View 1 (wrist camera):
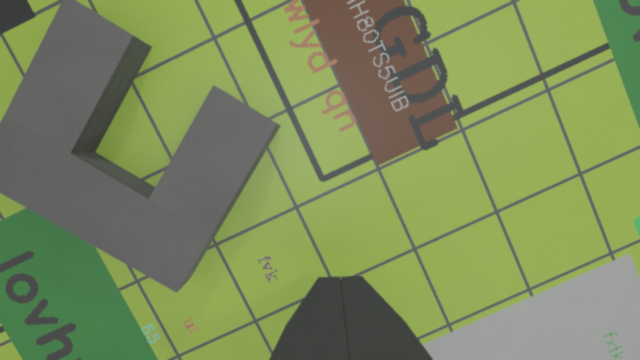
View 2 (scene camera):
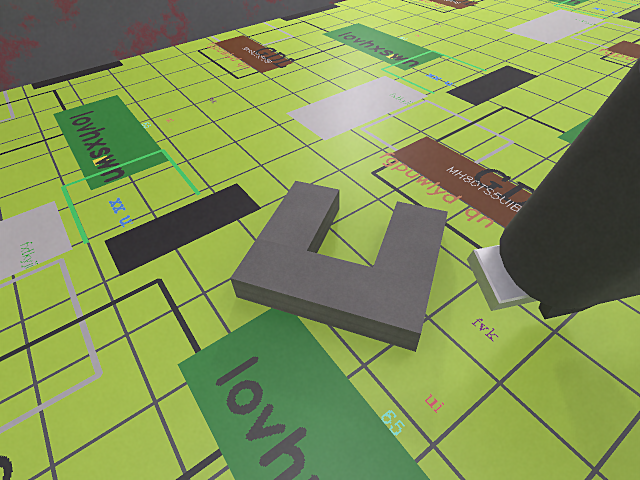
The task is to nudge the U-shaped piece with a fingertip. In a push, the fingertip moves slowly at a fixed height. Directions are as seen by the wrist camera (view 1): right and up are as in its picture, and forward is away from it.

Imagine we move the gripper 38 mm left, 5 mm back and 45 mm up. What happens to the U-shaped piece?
It slides, and turns counterclockwise by about 10° (seen from above).

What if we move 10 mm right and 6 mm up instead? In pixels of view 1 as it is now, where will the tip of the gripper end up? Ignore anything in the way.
(368, 264)
